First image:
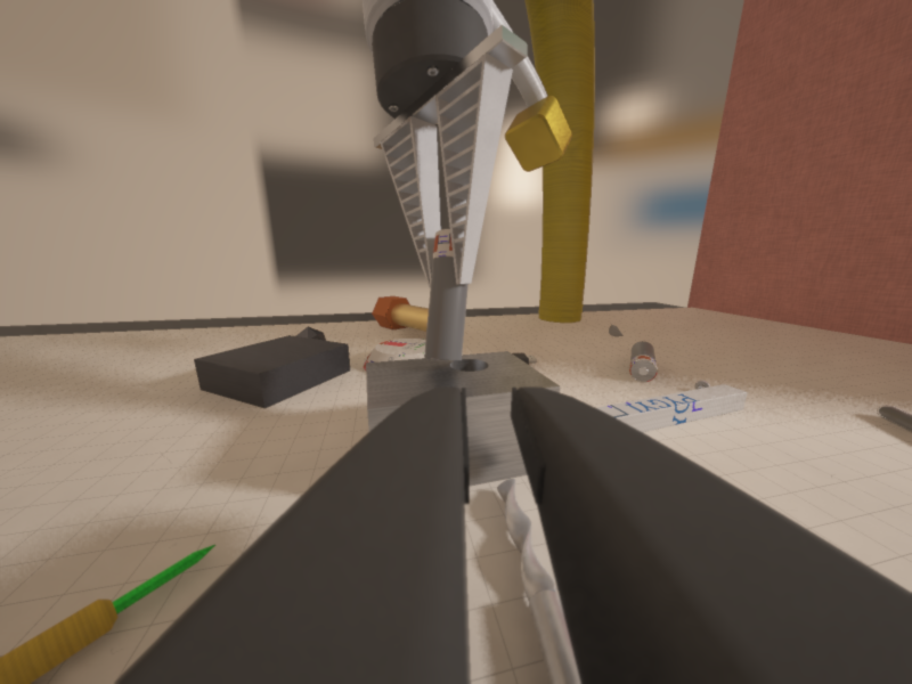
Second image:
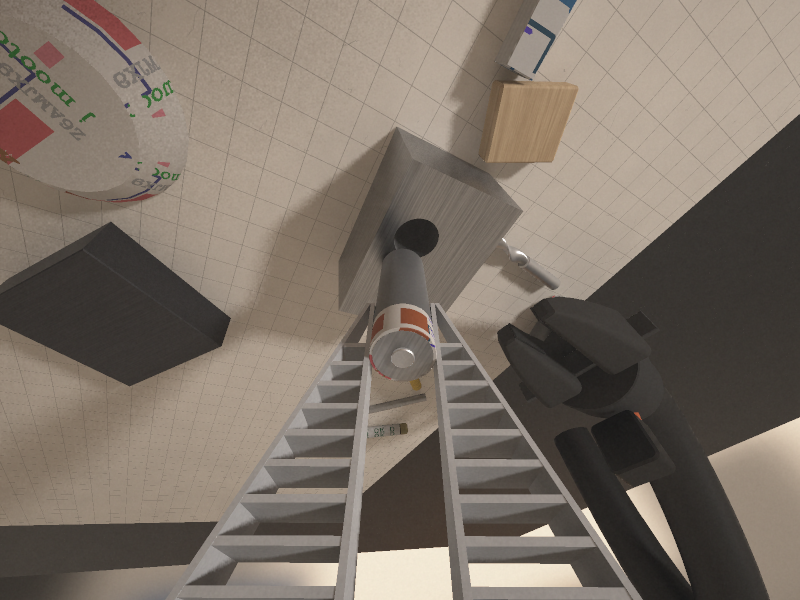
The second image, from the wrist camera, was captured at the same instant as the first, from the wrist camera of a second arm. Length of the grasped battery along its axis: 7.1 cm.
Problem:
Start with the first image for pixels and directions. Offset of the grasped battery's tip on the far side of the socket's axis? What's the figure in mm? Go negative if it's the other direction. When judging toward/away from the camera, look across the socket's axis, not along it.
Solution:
-3.5
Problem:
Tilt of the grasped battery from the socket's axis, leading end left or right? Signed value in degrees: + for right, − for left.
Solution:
-5
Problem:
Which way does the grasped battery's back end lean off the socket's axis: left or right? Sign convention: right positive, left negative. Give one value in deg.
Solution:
5
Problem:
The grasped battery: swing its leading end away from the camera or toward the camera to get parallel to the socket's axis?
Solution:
Away
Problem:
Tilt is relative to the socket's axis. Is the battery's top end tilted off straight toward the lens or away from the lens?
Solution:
Away from the lens, 16 degrees.
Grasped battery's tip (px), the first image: (442, 359)
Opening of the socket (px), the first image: (469, 364)
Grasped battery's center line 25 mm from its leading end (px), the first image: (446, 314)
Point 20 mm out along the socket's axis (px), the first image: (469, 330)
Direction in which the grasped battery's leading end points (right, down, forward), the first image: [-0.09, 1.00, -0.02]
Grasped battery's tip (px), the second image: (402, 268)
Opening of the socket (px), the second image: (416, 239)
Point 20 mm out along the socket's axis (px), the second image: (424, 263)
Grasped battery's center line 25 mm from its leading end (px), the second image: (402, 290)
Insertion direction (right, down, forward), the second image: [-0.15, -0.67, 0.73]
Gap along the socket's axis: 4.4 mm
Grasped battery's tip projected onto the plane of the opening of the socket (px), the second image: (401, 263)
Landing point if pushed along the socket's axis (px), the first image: (442, 366)
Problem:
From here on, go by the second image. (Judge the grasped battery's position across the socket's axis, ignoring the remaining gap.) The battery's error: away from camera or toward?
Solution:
Away from the camera.
